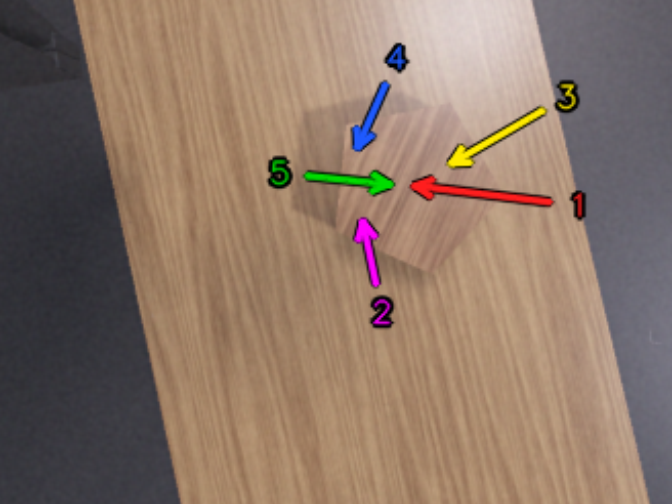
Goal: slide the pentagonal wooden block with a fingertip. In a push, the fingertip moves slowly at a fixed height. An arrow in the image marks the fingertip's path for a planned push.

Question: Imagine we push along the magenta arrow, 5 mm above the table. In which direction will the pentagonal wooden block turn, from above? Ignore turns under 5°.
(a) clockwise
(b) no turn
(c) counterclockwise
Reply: a
